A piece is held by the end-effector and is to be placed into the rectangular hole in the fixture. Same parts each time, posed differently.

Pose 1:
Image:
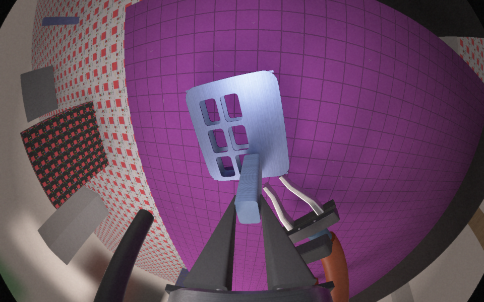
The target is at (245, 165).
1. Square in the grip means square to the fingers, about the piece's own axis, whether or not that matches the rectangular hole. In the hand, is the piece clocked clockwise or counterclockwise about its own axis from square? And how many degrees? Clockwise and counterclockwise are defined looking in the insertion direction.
Counterclockwise, 8°
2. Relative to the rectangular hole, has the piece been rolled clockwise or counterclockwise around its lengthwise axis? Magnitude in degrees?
Clockwise, 3°
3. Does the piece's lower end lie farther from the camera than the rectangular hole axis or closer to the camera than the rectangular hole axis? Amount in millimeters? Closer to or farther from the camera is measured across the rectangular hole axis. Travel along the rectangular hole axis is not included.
Closer, 5.2 mm
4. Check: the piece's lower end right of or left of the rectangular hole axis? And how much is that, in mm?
Right, 12.4 mm
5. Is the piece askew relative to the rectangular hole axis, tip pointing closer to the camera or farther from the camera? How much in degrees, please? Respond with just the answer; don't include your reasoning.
Closer, 1°
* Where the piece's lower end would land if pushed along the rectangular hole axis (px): (253, 164)

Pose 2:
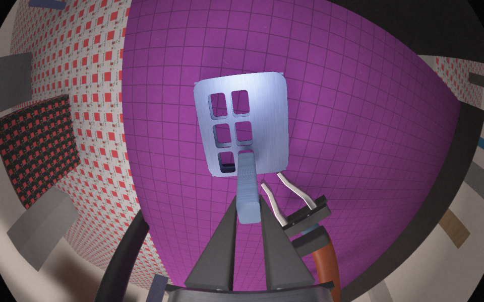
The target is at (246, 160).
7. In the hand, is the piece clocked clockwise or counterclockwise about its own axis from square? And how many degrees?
Counterclockwise, 5°
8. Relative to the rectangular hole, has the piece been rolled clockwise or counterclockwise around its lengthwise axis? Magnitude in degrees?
Counterclockwise, 1°
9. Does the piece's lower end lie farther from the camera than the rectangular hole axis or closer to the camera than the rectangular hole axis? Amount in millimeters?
Closer, 2.1 mm
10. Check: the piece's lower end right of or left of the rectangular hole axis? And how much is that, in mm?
Right, 0.8 mm
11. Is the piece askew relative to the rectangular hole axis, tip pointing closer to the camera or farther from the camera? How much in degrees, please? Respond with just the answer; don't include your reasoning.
Closer, 6°
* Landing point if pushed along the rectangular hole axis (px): (247, 159)

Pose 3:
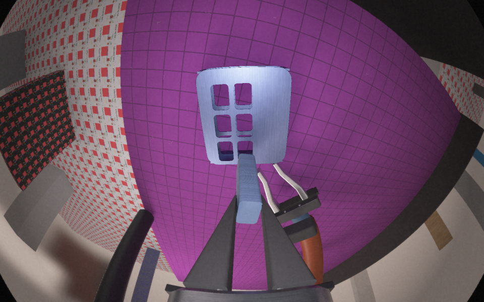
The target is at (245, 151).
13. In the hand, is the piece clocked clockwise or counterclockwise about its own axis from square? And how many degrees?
Clockwise, 10°
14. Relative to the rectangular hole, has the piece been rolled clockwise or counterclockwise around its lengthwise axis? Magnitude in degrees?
Clockwise, 10°
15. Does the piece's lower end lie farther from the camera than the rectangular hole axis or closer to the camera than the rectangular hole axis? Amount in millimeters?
Farther, 7.6 mm
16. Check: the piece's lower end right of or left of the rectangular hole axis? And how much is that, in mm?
Right, 0.4 mm
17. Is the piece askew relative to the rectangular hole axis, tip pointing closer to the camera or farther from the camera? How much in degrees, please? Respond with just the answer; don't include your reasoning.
Farther, 4°
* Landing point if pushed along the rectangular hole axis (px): (245, 154)

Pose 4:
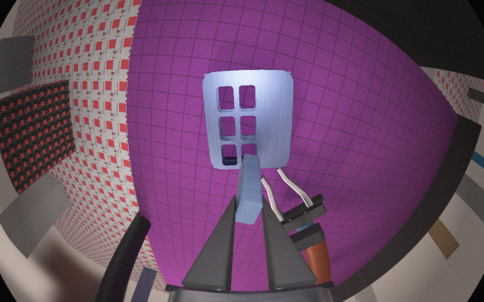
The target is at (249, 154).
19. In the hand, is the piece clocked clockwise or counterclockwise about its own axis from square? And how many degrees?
Clockwise, 17°
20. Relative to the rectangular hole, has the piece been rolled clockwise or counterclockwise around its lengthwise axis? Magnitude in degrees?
Clockwise, 17°
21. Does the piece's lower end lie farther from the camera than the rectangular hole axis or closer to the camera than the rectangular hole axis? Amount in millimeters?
Farther, 7.7 mm
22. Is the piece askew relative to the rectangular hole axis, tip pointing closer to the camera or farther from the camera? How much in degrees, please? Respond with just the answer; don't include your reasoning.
Closer, 2°
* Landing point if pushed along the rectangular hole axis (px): (249, 158)

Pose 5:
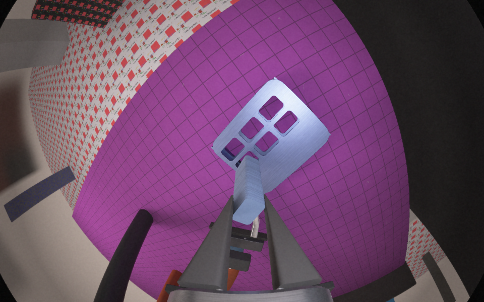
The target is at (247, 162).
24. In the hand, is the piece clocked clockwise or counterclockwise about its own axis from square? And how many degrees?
Clockwise, 31°
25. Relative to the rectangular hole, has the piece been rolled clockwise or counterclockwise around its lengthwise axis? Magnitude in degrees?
Counterclockwise, 12°
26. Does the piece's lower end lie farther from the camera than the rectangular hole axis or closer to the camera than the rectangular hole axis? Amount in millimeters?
Closer, 2.6 mm
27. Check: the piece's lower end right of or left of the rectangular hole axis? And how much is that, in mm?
Right, 2.5 mm
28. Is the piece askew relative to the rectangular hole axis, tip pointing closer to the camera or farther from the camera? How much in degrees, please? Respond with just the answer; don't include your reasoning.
Closer, 3°
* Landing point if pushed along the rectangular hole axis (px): (249, 161)

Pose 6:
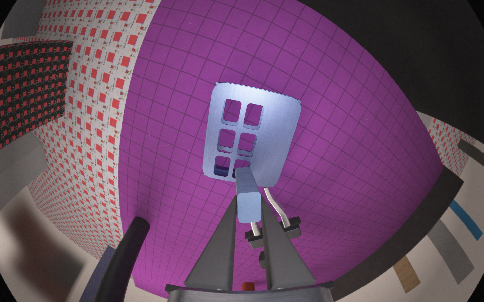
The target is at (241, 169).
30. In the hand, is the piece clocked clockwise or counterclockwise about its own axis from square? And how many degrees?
Counterclockwise, 1°
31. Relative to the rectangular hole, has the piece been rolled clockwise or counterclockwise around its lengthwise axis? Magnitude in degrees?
Counterclockwise, 13°
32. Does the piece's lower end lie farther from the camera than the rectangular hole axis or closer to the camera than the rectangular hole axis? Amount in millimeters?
Farther, 5.8 mm
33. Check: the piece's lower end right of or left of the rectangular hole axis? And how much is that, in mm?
Right, 4.2 mm
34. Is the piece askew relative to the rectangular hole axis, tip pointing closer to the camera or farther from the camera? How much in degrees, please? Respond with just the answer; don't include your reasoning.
Farther, 15°
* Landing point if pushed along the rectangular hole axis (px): (243, 172)

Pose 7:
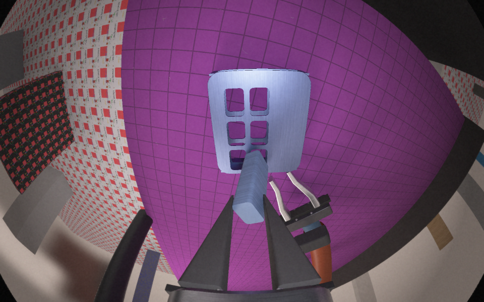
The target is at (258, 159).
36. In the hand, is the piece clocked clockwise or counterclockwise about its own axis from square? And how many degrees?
Counterclockwise, 27°
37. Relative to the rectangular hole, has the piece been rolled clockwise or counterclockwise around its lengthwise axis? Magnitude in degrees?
Counterclockwise, 27°
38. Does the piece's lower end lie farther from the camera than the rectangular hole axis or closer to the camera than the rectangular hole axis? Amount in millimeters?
Closer, 0.9 mm
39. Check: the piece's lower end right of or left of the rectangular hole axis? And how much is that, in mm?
Left, 3.3 mm
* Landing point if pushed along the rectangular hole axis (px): (256, 159)

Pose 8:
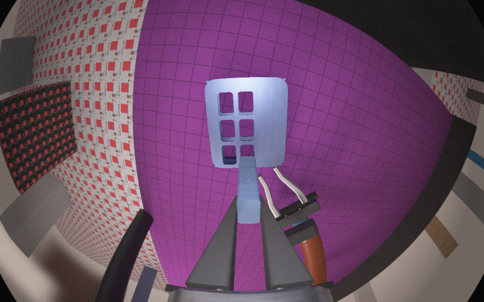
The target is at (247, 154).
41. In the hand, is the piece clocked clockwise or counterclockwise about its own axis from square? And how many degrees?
0°
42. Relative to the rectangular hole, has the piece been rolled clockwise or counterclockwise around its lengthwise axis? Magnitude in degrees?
0°
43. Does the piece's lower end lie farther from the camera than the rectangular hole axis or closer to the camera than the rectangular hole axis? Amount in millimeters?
0.0 mm
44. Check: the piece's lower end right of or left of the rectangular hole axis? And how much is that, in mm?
0.0 mm
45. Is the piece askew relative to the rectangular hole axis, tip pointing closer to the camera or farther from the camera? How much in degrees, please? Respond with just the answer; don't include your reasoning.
0°
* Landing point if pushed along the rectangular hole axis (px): (247, 154)
